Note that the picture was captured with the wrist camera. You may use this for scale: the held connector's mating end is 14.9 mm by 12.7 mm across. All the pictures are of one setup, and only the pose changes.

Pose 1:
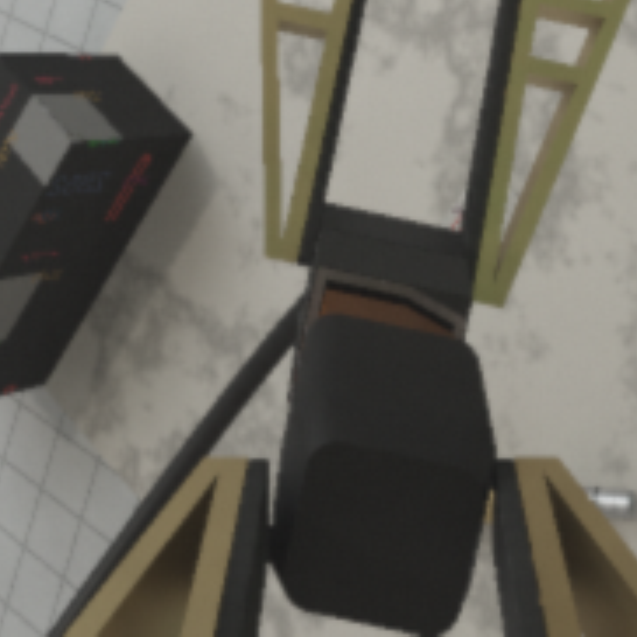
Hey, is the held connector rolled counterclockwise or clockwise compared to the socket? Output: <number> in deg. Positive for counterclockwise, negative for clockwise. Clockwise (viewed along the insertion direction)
0.0
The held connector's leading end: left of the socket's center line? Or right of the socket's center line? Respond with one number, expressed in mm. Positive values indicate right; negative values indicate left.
0.0
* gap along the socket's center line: 2.6 mm

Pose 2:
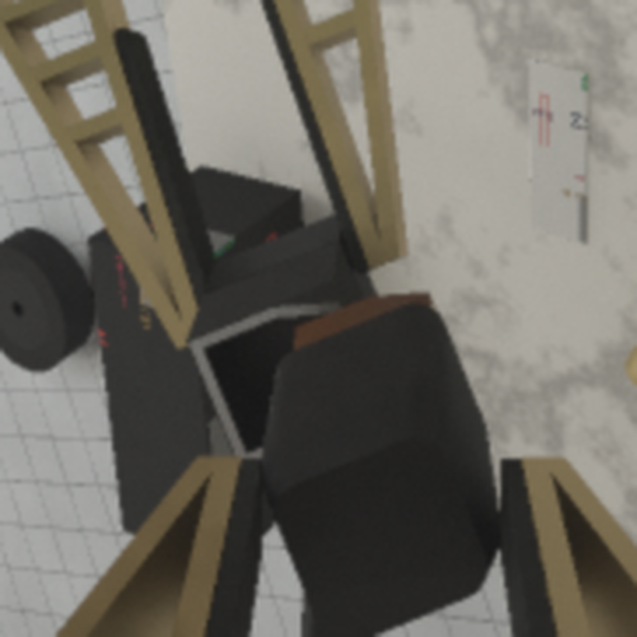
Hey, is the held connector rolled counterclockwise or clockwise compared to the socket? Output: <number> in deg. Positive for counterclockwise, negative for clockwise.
-0.6
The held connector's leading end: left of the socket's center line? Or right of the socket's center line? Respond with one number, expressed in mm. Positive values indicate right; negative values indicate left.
+10.2
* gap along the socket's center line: 4.3 mm

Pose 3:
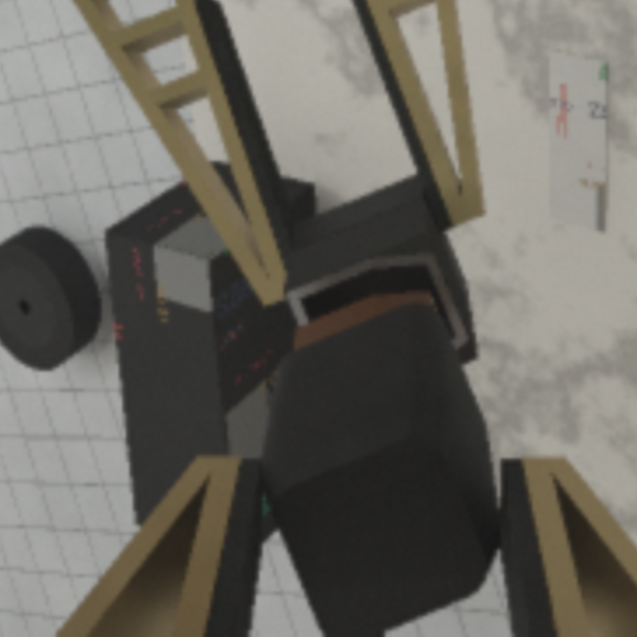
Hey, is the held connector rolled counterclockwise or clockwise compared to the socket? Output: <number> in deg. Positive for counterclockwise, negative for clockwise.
0.0
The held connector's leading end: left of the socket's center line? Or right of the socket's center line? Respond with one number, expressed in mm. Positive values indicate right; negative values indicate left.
0.0
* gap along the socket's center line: 8.1 mm

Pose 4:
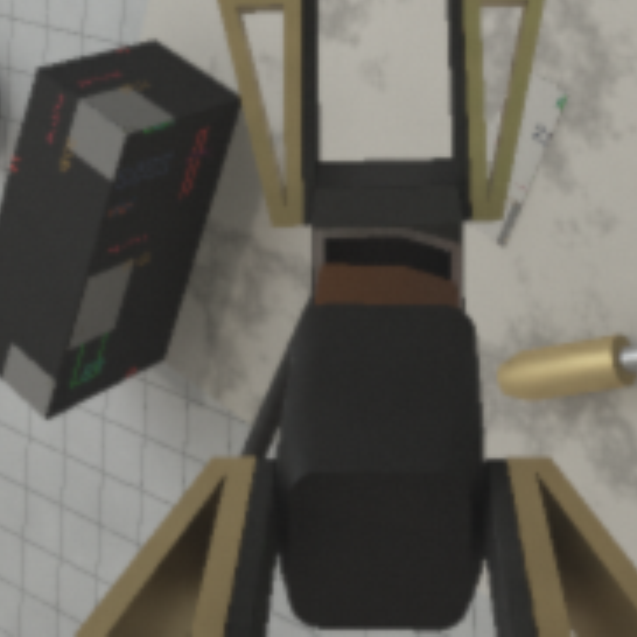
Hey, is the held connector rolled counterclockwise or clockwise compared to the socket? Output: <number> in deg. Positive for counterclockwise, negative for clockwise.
-1.4
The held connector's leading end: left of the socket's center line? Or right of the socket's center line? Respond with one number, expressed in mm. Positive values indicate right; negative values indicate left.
0.0
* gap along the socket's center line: 12.4 mm

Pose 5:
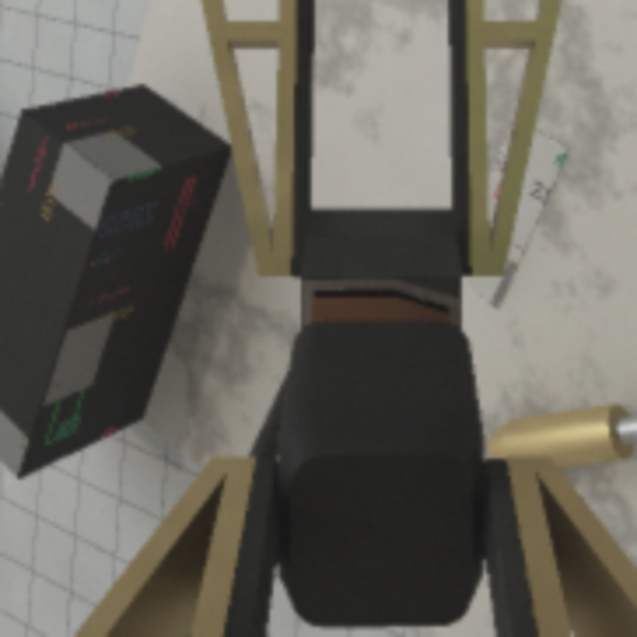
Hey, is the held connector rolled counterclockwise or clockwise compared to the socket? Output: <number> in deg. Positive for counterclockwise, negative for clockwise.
0.0
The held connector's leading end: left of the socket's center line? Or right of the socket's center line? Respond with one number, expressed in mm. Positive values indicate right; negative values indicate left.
0.0
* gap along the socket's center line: 1.6 mm

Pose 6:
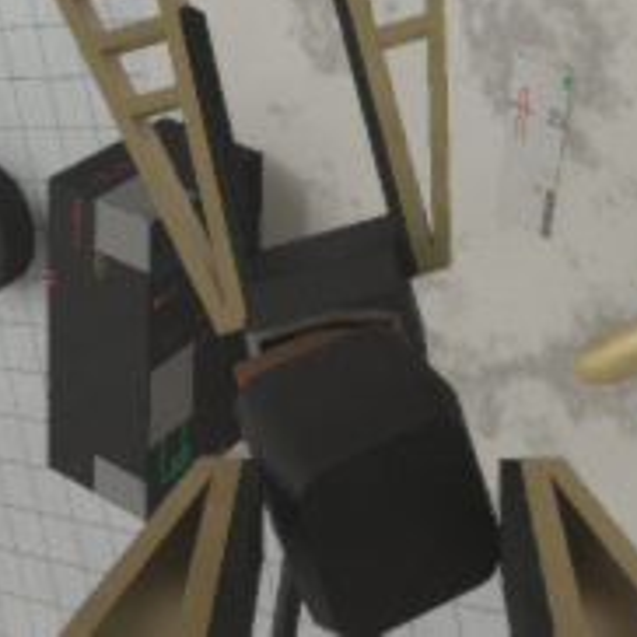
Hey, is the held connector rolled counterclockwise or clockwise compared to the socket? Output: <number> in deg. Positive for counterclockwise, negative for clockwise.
+1.5
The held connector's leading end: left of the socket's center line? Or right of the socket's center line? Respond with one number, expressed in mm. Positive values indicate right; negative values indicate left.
-2.3
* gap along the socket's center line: 5.3 mm

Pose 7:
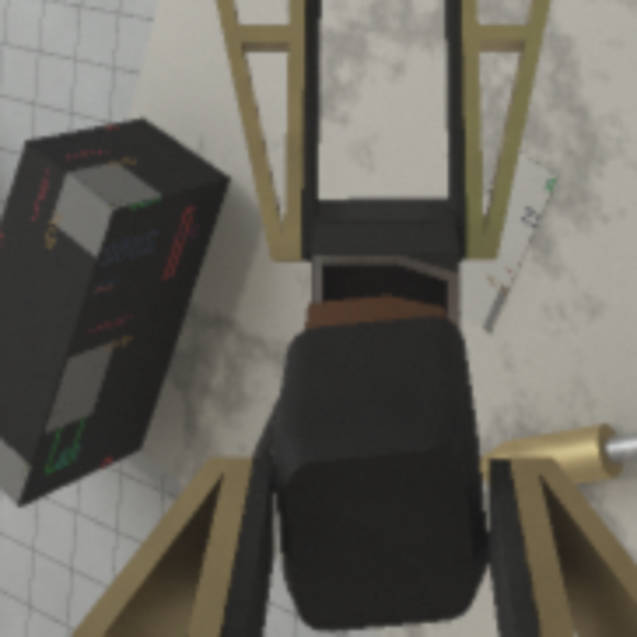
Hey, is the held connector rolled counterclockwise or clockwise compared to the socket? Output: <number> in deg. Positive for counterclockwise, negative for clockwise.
+5.3
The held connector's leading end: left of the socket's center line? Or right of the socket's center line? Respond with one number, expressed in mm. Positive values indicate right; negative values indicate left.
-0.6
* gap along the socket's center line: 15.4 mm

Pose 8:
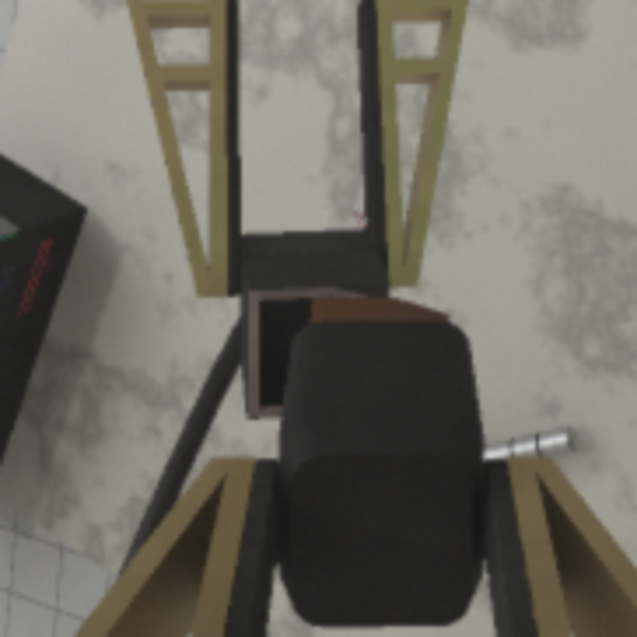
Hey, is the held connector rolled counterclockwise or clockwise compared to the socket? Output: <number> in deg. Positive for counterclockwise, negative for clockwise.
0.0
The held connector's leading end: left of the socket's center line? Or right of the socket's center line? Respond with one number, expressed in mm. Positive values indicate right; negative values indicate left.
+6.7
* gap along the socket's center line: 22.1 mm
